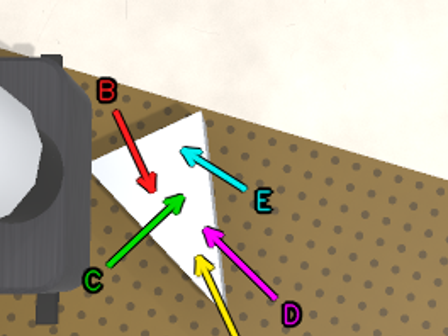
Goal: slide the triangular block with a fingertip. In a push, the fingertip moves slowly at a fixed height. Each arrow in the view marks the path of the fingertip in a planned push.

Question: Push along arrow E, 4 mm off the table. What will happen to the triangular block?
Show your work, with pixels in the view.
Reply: The push goes from [244, 188] to [184, 150].
In the view, it goes mostly left.
The center of mass is at [173, 199]. Projected to the push's height, it's at [176, 202].
The push's line passes above the center of mass.
Pushing left, above the center of mass, turns it counterclockwise.
Answer: It slides, and turns counterclockwise by about 15° (seen from above).
